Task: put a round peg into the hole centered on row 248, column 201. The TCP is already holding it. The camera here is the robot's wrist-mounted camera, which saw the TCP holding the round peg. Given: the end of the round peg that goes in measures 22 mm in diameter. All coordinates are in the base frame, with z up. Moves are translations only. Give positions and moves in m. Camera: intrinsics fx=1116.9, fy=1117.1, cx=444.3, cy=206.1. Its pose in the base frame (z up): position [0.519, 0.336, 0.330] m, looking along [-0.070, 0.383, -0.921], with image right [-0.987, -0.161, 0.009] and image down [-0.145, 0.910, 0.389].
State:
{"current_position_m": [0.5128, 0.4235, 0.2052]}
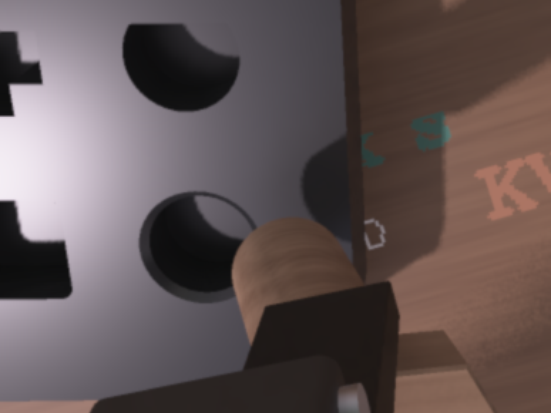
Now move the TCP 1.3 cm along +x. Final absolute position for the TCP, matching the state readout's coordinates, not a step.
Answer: [0.5258, 0.4235, 0.2052]
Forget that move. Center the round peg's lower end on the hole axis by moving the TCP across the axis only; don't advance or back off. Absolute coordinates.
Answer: [0.5331, 0.4311, 0.2052]
